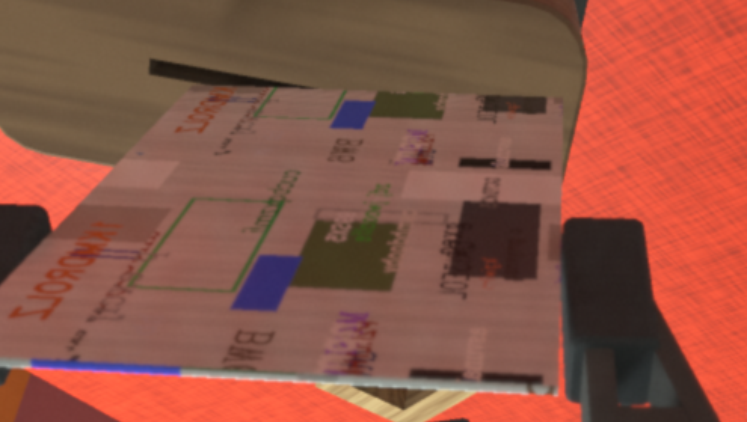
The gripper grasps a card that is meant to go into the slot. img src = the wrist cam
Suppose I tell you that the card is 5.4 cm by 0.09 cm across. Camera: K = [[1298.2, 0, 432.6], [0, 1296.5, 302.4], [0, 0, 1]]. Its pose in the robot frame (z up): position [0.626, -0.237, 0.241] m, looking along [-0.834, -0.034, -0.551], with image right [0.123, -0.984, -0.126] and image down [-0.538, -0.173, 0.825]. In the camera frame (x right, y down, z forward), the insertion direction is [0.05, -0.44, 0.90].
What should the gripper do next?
Swing the card's back end 3° right, pivoting on its tip. Twist it 9° clockwise, as seen from its back end. Move the card 5.5 mm left and 4.4 mm away from the camera. Then push it straight in.
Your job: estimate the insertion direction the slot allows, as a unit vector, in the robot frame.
[-0.51, 0.00, -0.86]
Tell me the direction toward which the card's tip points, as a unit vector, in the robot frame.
[-0.51, -0.05, -0.86]
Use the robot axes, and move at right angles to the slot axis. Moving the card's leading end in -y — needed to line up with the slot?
No
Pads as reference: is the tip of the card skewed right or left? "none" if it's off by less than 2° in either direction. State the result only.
Right
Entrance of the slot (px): (334, 99)
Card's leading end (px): (375, 93)
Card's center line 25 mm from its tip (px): (349, 148)
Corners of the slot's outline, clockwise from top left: (149, 58), (519, 124), (516, 140), (148, 74)
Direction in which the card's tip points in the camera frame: [0.09, -0.42, 0.90]
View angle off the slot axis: 19°
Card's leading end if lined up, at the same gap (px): (330, 108)
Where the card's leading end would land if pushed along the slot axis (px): (378, 84)
